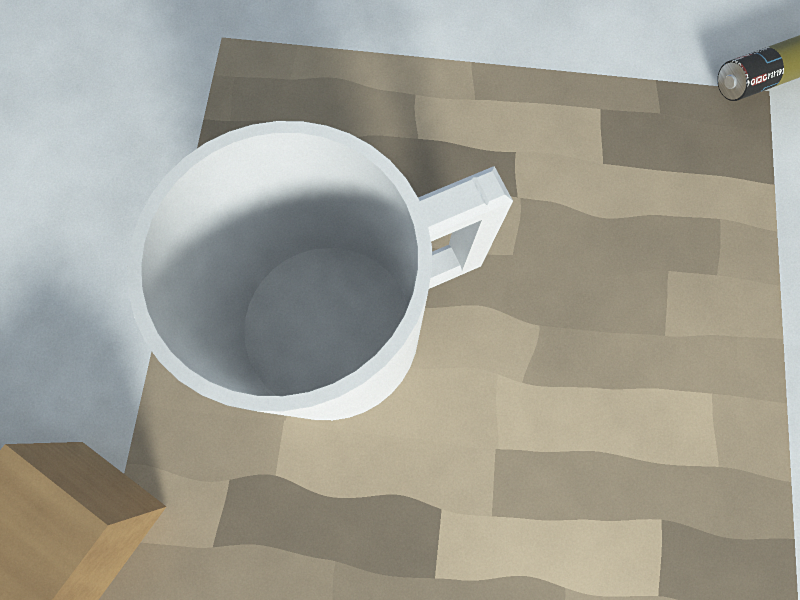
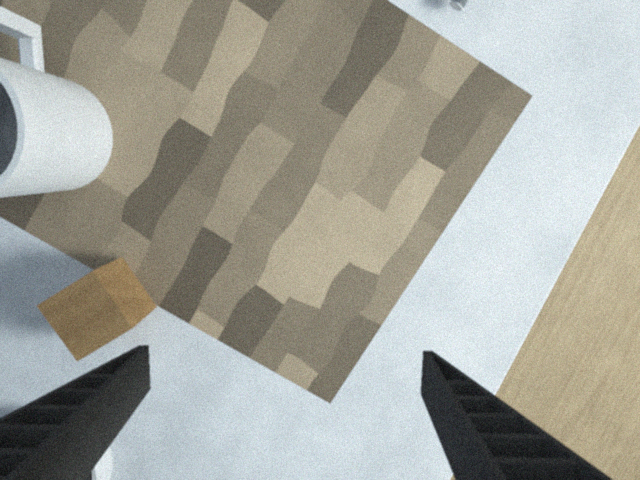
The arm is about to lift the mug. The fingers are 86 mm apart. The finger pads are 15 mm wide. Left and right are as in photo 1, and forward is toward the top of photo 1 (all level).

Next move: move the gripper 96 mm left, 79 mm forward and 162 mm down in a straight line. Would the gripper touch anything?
Yes.
